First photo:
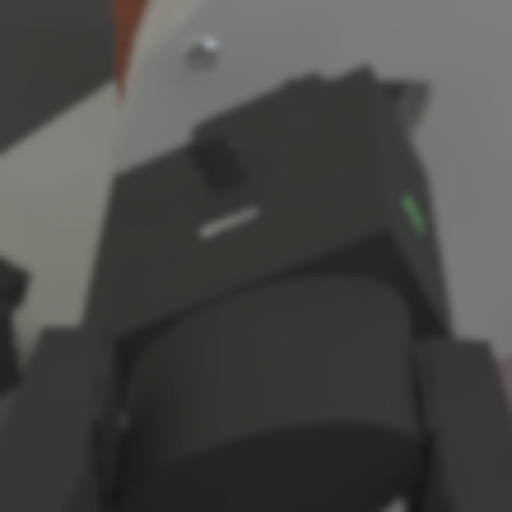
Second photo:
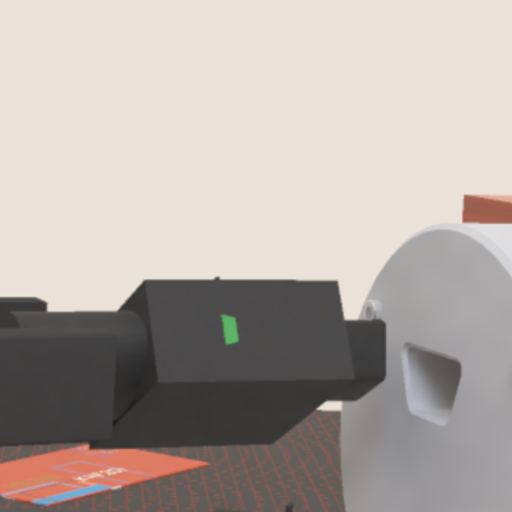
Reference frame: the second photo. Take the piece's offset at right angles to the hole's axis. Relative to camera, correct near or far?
Near
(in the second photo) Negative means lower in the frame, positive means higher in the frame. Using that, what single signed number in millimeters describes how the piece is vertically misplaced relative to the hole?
+5.0 mm
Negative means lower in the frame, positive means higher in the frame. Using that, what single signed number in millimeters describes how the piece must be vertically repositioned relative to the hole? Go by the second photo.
-5.0 mm
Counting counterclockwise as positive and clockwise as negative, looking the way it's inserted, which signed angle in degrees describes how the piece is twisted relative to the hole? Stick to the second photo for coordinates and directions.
29°
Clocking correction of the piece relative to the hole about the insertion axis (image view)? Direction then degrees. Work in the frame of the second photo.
CW 29 deg
